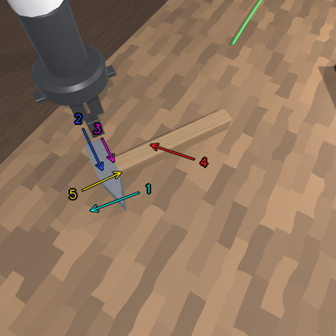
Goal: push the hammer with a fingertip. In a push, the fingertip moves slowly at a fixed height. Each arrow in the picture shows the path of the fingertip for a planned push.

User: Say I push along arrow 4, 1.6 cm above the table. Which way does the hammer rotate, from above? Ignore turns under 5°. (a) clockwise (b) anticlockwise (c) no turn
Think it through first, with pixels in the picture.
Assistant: The push goes from [193, 159] to [151, 145].
In the picture, it goes mostly left.
The center of mass is at [114, 166].
The push's line passes above the center of mass.
Pushing left, above the center of mass, turns it counterclockwise.
Answer: b
